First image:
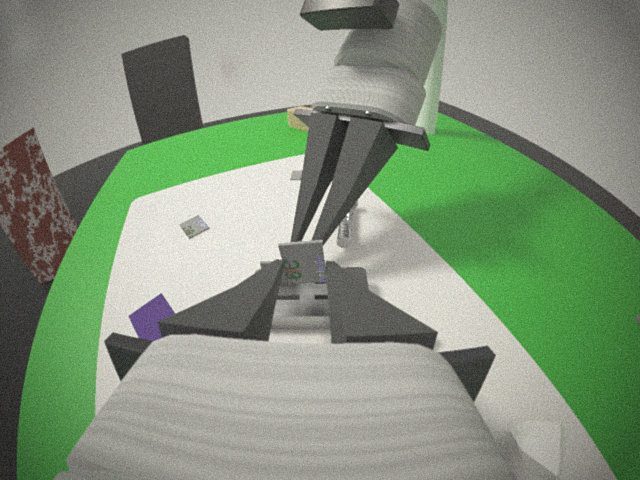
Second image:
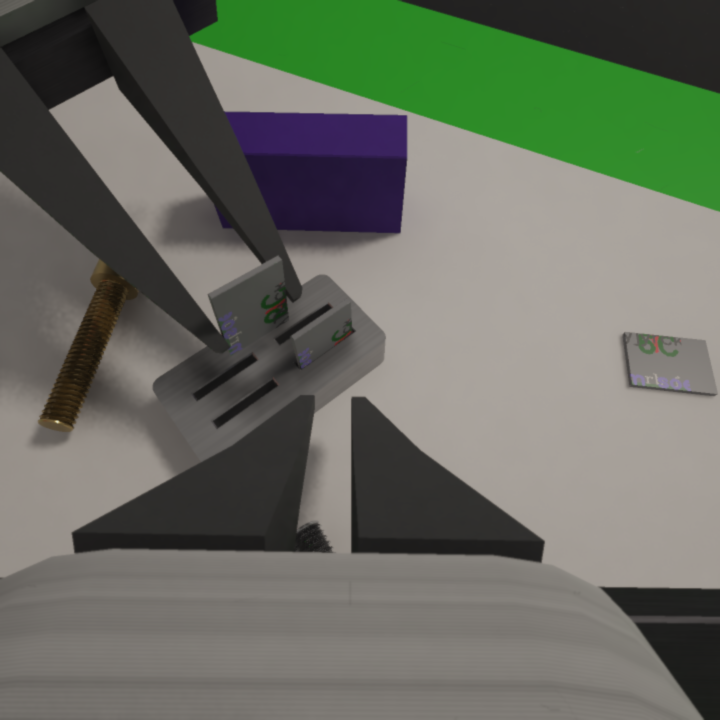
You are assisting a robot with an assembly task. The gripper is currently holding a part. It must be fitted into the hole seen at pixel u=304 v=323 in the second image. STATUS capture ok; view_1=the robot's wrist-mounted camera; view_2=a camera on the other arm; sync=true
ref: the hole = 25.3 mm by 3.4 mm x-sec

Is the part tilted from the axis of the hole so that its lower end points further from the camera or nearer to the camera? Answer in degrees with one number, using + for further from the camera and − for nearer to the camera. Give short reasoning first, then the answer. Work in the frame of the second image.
Lower end at (259, 335)
30 mm back along its center line: (246, 280)
If it were straight, that would be at (238, 283)
The difference has a component of 0.9 px further from the camera
At about 2.72 px/mm, that's 0.9 / 2.72 = 0.3 mm
Its upper end leans asin(0.3 / 30) = 1° that way, so its lower end points nearer to the camera
Answer: -1
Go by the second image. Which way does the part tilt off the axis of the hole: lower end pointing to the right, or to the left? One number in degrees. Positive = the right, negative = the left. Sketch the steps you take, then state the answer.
Lower end at (259, 335)
30 mm back along its center line: (246, 280)
If it were straight, that would be at (238, 283)
The difference has a component of 8.1 px to the right
At about 3.48 px/mm, that's 8.1 / 3.48 = 2.3 mm
Its upper end leans asin(2.3 / 30) = 4° that way, so its lower end points to the left
Answer: -4
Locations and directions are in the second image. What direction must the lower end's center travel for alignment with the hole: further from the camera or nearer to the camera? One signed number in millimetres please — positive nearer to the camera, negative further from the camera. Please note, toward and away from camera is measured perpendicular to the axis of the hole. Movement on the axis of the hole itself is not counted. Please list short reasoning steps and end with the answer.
The second image: lower end at (259, 335), hole at (304, 323)
The first image: lower end at (307, 282), hole at (280, 297)
Let g be the gap along the axis, d the offset away from the second image's camera, and s the offset to the right in the second image
s ≈ -16.9 mm
In the second image it looks -1.3 mm out along the axis: 0.54 g + 0.84 d + 0.07 s = -1.3
In the first image it looks 5.4 mm out along the axis: 0.62 g - 0.63 d + 0.47 s = 5.4
Solving: g = 12.9 mm, d = -8.5 mm
Answer: -8.5
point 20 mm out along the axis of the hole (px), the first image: (275, 276)
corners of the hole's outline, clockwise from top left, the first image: (261, 294), (299, 295), (299, 299), (260, 299)
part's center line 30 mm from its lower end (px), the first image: (300, 245)
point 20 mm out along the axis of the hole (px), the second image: (297, 292)
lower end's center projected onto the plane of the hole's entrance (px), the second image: (265, 353)
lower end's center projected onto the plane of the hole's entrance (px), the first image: (309, 295)
